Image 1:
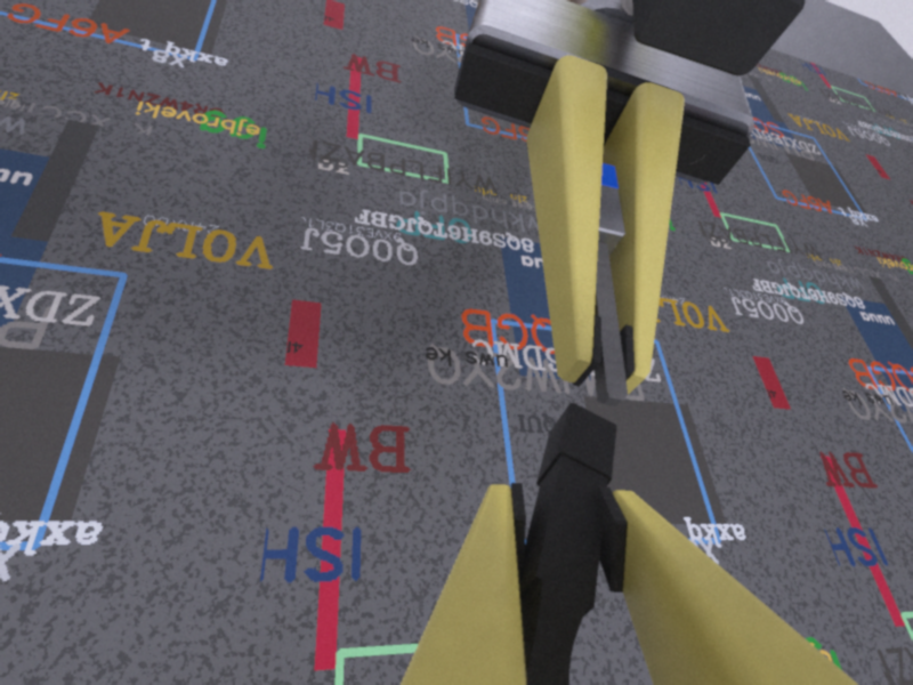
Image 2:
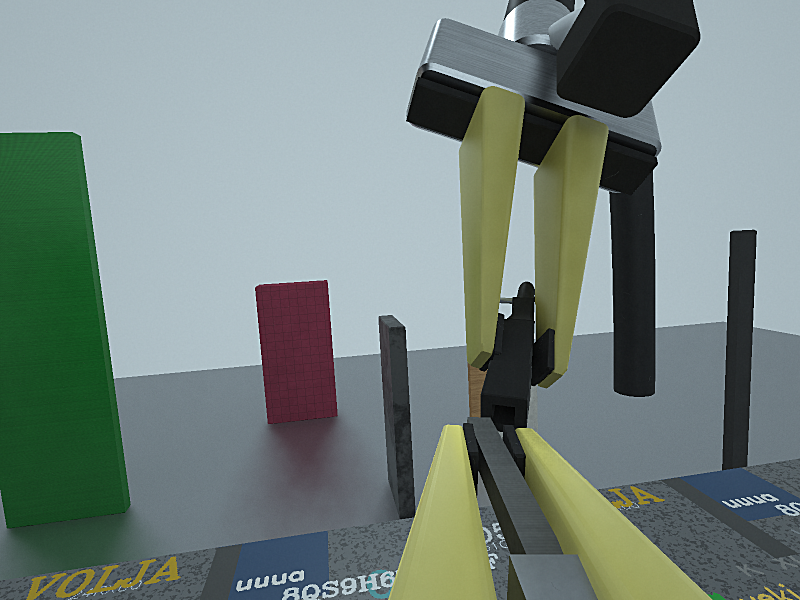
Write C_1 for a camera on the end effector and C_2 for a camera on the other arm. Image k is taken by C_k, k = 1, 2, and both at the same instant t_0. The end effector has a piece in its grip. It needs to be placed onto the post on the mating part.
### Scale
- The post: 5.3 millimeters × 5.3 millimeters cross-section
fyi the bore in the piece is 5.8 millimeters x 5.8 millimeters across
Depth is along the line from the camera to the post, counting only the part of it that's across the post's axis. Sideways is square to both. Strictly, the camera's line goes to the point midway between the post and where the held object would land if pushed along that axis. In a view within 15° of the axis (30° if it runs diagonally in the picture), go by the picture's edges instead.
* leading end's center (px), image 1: (582, 429)
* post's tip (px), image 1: (612, 402)
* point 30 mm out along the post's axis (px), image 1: (627, 529)
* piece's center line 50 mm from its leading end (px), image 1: (544, 639)
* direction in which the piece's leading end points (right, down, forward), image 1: [0.31, -0.51, 0.80]
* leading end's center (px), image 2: (503, 414)
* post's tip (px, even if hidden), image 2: (477, 426)
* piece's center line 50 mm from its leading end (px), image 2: (520, 325)
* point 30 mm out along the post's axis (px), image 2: (458, 385)
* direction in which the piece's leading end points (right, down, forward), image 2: [-0.31, 0.42, -0.86]
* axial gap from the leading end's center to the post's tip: 8 mm
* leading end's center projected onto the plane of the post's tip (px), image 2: (511, 428)
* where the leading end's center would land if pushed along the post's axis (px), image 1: (579, 397)
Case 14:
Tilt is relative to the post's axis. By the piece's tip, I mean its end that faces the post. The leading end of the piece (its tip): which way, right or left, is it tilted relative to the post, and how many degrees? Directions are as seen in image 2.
Left, 25°
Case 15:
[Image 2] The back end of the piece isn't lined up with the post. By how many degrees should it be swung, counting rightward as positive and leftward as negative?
-25°
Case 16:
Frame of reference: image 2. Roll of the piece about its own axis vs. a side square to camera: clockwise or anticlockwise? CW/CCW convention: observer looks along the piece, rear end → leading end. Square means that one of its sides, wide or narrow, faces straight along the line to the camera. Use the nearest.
clockwise
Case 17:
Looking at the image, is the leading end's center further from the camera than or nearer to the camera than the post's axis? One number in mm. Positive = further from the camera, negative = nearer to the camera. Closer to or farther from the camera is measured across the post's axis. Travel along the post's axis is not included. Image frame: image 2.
5
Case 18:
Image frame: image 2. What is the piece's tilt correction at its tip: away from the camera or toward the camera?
The tip needs 6° toward the camera.
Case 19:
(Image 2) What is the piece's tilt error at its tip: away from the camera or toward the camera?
The tip is off by 6° away from the camera.
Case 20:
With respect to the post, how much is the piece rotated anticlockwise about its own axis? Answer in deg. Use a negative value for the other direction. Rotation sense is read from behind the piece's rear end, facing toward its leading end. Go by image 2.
-3
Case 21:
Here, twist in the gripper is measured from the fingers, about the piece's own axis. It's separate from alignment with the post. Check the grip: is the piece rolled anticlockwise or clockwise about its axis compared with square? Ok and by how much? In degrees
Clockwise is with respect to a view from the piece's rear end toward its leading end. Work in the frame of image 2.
clockwise, 22°
